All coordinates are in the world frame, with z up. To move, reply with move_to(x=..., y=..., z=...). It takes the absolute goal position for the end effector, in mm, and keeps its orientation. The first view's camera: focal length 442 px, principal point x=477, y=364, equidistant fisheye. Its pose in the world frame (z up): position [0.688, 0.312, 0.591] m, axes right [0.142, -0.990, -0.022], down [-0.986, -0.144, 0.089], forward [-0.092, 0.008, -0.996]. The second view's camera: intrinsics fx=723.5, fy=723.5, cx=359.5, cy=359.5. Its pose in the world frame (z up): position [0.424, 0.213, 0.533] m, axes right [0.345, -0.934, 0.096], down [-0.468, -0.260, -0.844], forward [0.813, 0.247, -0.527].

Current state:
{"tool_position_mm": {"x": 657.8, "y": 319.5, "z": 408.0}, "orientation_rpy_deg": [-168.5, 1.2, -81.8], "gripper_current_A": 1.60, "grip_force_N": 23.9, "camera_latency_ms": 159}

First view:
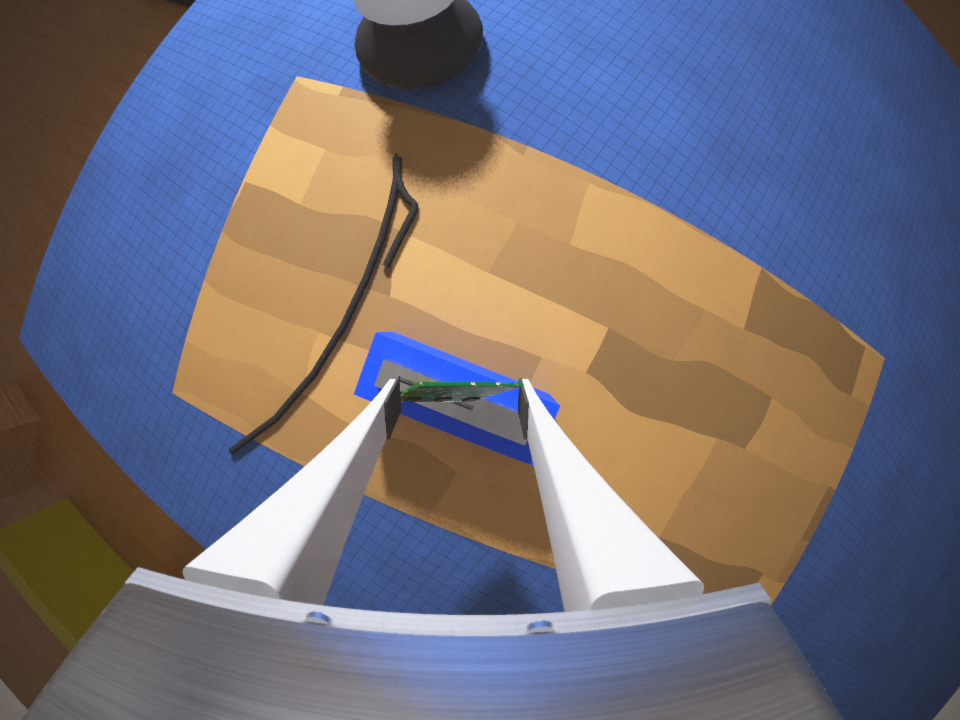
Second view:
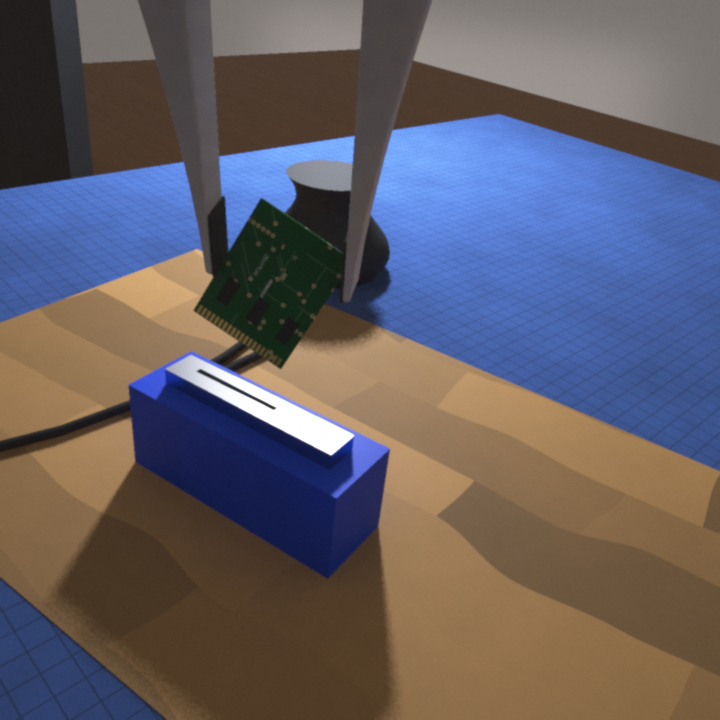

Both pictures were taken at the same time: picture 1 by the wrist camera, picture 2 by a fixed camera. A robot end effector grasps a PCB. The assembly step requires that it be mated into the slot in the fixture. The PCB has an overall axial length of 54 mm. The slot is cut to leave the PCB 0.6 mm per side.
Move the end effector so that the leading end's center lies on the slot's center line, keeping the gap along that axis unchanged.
move_to(x=657.4, y=319.9, z=408.0)
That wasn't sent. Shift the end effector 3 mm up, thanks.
move_to(x=657.8, y=319.5, z=411.0)
